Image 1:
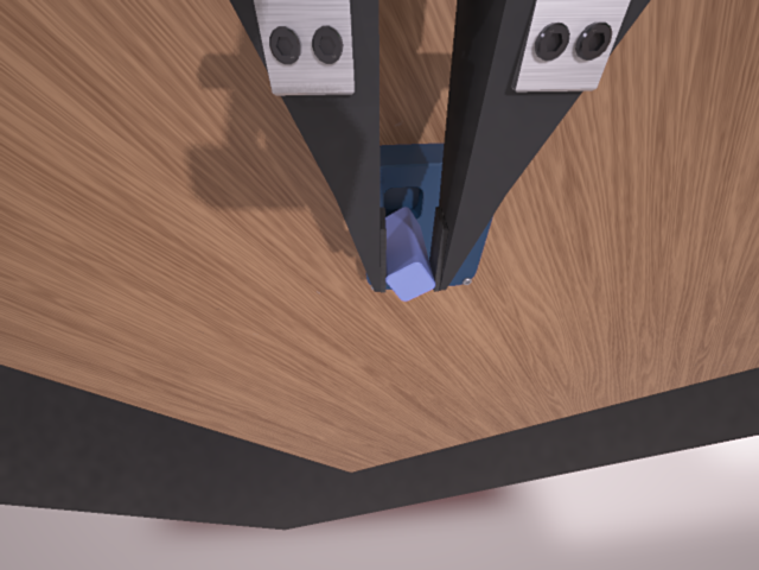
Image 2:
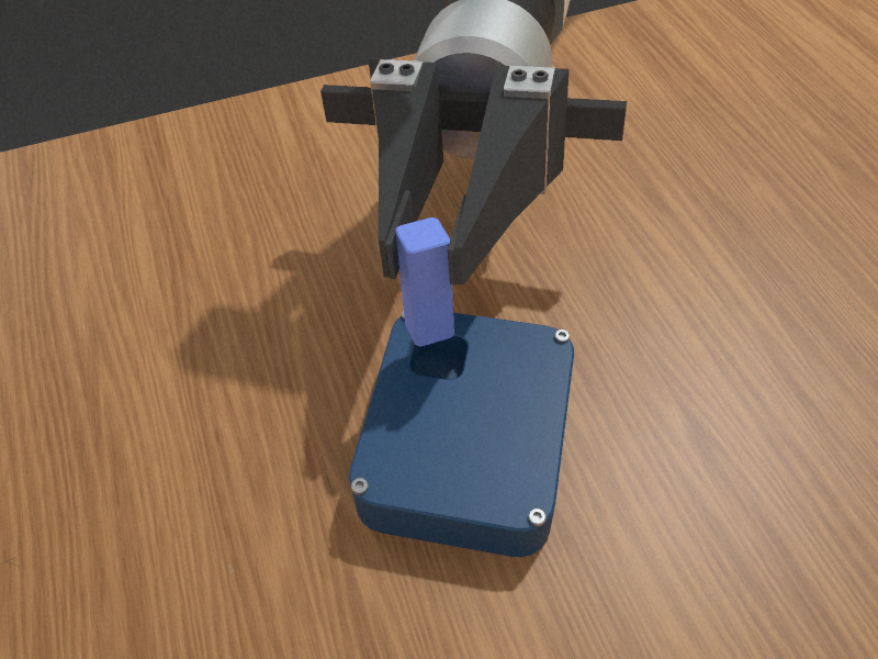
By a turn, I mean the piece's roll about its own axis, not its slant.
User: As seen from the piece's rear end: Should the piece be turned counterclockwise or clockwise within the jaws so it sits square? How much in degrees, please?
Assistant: 32° clockwise
